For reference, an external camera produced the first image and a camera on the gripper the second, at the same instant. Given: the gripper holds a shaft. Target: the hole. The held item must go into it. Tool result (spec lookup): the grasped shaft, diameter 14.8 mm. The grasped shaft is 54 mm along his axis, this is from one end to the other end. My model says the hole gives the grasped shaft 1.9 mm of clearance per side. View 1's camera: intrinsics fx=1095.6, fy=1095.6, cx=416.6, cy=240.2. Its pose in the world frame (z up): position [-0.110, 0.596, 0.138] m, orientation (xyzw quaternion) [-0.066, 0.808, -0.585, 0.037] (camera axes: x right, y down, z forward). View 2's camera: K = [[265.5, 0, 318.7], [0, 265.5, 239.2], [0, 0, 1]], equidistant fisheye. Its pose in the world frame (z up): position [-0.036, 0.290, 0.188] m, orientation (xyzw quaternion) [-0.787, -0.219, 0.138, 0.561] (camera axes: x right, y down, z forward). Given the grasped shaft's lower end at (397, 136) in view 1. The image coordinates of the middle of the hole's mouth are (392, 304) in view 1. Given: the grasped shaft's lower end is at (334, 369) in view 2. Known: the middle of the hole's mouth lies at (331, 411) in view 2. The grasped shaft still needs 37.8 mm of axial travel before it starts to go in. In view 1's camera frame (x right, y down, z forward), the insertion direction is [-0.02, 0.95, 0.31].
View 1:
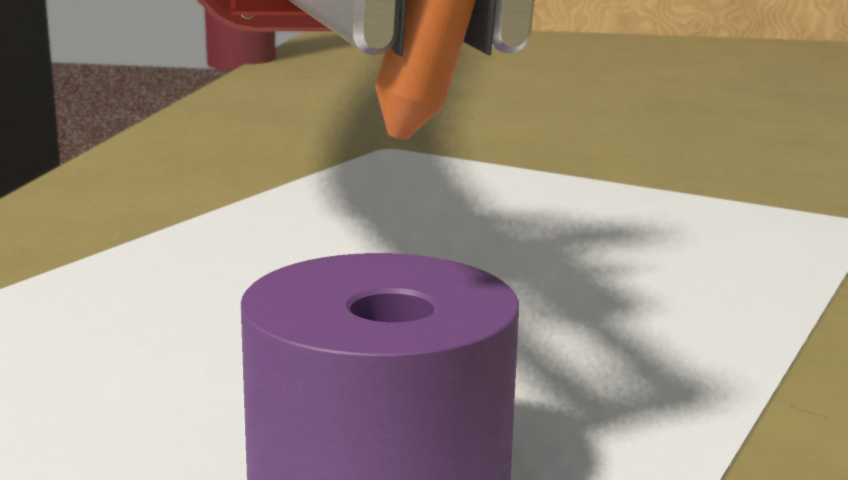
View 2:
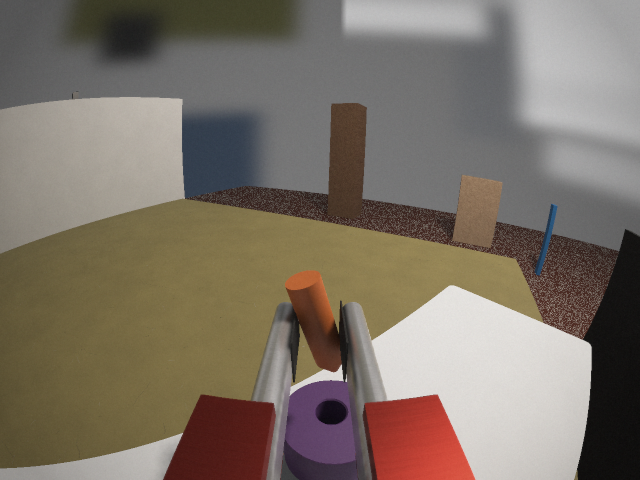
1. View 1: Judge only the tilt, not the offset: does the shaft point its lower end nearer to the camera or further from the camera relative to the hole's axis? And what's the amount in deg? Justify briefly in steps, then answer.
If it were straight, the shaft would be seen about 77° from end-on
It's seen about 84° from end-on
Its tail end leans 84 - 77 = 7° further from the camera, so its lower end points nearer to the camera
Answer: nearer, 7°
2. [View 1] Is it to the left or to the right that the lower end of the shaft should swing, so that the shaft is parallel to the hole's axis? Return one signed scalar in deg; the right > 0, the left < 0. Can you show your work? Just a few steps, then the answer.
Lower end at (397, 136)
20 mm back along its center line: (424, 43)
If it were straight, that would be at (398, 40)
The difference has a component of 26.4 px to the right
At about 4.91 px/mm, that's 26.4 / 4.91 = 5.4 mm
Its tail end leans asin(5.4 / 20) = 16° that way, so its lower end points to the left
Answer: 16
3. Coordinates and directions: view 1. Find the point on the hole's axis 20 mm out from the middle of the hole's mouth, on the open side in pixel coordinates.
(393, 217)
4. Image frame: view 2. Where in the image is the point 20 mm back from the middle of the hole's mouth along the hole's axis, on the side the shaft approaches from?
(333, 391)
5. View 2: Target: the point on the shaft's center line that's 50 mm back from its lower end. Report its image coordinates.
(305, 288)
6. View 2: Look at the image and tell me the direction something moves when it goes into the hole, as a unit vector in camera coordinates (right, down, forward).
[-0.03, 0.94, 0.33]
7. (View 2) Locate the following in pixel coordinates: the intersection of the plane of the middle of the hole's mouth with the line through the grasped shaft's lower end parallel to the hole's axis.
(330, 410)
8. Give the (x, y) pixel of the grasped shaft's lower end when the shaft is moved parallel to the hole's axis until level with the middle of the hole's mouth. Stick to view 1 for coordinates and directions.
(395, 305)
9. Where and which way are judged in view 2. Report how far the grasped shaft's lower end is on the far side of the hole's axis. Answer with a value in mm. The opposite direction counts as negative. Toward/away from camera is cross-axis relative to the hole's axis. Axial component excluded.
1.0
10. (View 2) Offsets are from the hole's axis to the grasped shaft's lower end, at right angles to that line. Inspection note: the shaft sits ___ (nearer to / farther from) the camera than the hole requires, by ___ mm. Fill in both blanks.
Farther from, 1.0 mm
